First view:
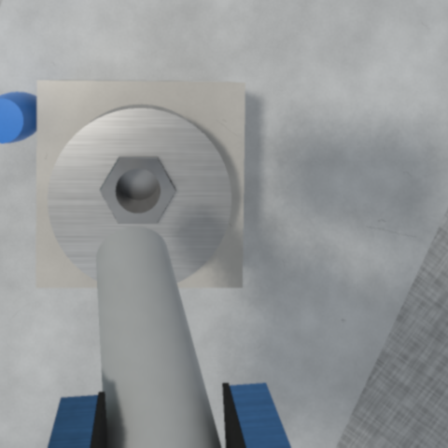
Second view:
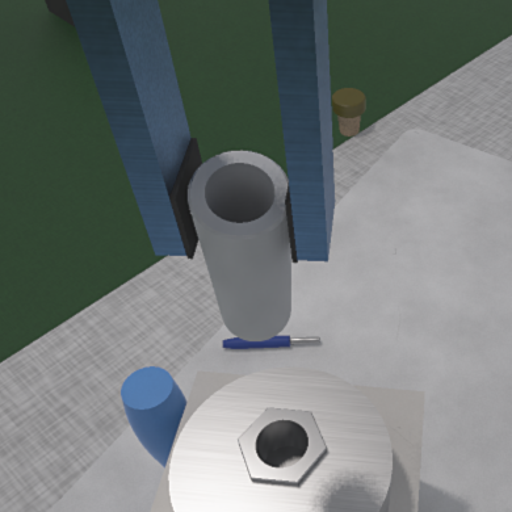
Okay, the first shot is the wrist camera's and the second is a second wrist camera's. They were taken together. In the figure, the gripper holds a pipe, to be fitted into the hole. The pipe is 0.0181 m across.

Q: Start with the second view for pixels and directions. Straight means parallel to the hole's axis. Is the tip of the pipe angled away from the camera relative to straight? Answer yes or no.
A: yes
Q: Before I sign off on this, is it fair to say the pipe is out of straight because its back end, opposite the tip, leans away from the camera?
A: No
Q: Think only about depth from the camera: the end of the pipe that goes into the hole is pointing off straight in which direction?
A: Away from the camera
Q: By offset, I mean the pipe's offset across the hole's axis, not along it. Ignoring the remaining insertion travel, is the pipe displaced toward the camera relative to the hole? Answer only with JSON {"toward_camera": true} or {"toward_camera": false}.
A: {"toward_camera": false}
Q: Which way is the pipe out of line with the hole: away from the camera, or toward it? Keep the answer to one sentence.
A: It is out of line away from the camera.
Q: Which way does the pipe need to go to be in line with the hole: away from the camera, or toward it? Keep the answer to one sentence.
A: It needs to go toward the camera.
